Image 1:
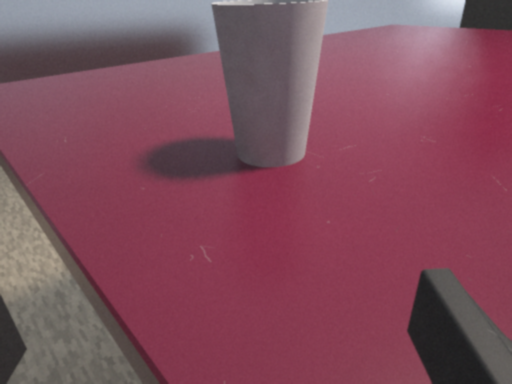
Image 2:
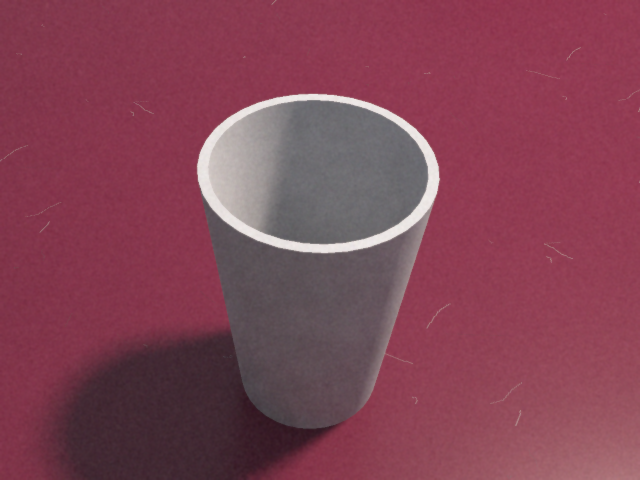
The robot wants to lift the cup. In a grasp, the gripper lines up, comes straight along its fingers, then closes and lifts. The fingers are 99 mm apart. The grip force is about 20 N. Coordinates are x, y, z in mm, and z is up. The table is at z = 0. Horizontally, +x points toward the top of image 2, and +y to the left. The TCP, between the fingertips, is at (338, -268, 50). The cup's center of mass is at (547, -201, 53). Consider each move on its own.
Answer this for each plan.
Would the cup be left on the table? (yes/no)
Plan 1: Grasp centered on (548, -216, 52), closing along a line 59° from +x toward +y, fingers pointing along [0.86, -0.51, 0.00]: no
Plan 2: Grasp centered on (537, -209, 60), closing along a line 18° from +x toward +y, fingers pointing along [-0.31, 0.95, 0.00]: no
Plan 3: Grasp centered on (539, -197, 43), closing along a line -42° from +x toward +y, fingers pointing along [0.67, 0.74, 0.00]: no
